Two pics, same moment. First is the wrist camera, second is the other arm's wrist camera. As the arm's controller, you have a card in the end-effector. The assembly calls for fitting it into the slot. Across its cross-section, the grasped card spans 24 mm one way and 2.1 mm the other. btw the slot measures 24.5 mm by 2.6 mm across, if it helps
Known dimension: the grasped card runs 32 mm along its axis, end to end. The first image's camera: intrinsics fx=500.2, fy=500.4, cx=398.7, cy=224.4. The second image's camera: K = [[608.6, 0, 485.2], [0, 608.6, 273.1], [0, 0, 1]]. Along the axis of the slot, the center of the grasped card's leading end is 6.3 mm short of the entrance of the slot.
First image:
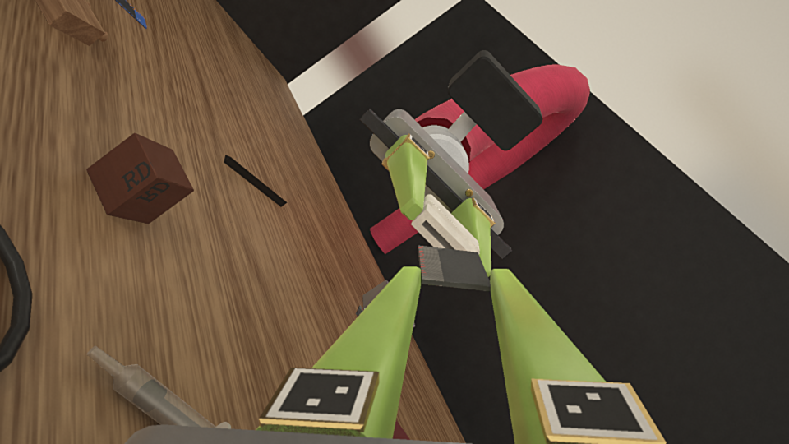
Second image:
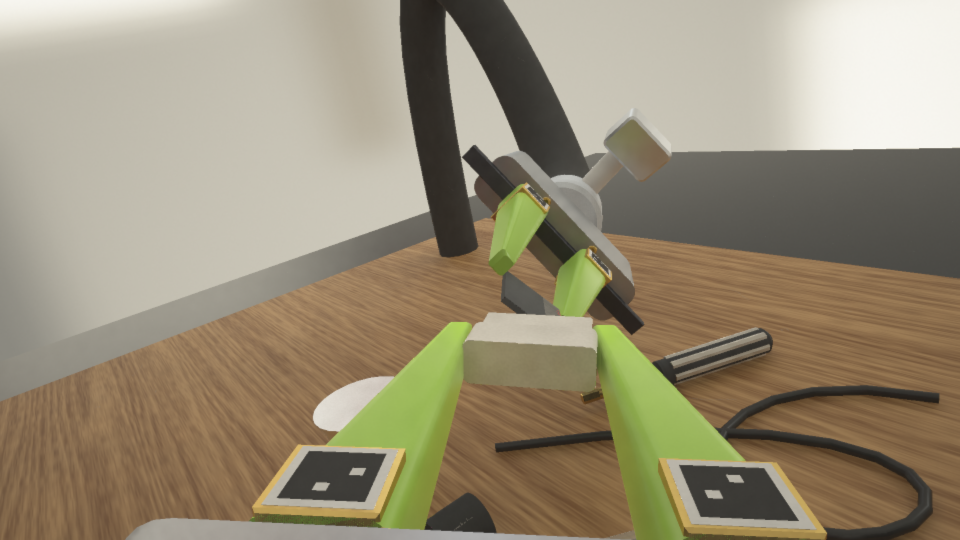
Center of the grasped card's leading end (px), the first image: (447, 251)
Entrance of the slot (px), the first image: (444, 243)
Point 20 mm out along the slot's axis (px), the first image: (443, 257)
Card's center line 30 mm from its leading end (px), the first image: (455, 282)
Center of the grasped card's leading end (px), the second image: (533, 322)
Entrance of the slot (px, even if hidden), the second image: (539, 329)
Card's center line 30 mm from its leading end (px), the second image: (531, 293)
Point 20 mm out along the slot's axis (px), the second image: (545, 309)
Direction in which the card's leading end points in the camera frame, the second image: [-0.05, 0.26, -0.96]
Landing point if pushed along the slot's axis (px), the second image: (531, 328)
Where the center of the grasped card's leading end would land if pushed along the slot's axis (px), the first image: (448, 246)
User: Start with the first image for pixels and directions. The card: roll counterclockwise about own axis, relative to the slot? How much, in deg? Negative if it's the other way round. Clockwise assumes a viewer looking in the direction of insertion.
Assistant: +37
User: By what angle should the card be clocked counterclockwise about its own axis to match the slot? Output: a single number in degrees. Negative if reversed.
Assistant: -37
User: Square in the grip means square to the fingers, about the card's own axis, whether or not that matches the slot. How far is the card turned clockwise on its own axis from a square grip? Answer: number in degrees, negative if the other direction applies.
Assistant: +8
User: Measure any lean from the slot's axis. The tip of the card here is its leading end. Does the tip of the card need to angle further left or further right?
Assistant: Further right
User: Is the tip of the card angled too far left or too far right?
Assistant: Too far left
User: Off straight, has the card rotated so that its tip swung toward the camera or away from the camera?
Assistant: Toward the camera
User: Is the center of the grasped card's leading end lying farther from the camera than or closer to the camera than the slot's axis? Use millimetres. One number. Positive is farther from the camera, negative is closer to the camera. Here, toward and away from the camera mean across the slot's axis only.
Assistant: +1.4
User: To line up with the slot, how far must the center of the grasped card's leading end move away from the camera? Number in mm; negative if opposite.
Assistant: -1.4
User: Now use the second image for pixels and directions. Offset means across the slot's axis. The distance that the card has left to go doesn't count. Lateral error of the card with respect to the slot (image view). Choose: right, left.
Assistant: Left
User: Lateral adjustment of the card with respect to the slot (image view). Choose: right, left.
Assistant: Right
